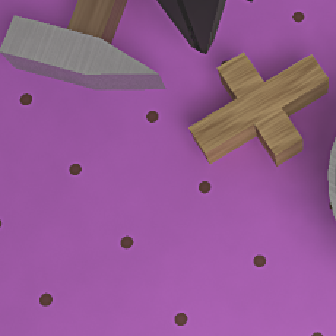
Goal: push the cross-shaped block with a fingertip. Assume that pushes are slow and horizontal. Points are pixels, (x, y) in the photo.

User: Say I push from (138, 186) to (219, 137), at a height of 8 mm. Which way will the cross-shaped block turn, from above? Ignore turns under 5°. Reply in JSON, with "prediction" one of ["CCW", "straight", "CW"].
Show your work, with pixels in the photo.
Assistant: In the photo, it goes mostly right.
The center of mass is at (260, 109).
The push's line passes through the center of mass.
Pushing right, through the center of mass, slides it with almost no turn.
Answer: {"prediction": "straight"}
